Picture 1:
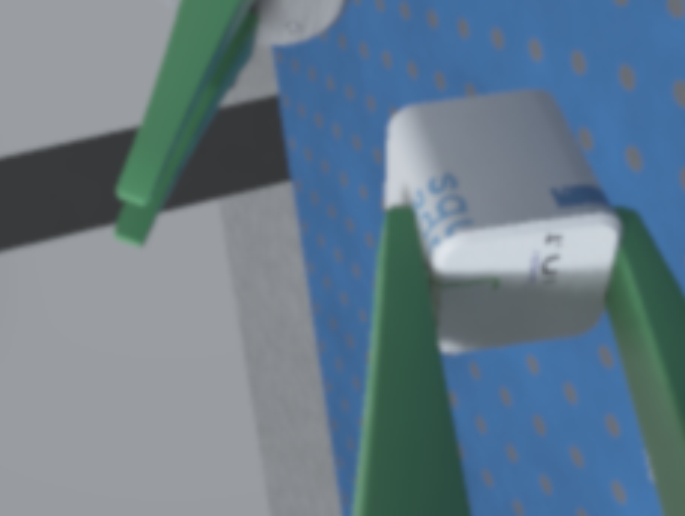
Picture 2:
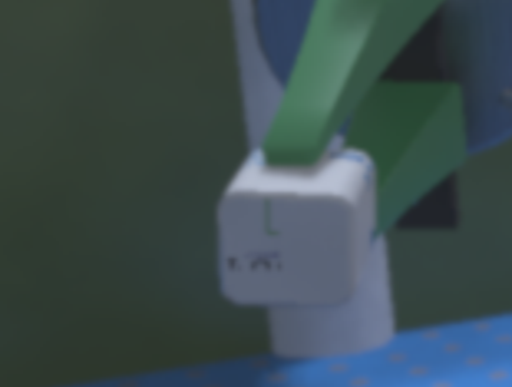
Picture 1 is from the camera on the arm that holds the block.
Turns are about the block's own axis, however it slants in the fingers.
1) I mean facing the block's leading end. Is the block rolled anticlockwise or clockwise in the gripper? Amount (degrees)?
5 degrees clockwise

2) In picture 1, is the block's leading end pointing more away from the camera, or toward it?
Away

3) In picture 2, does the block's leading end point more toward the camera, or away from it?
Toward
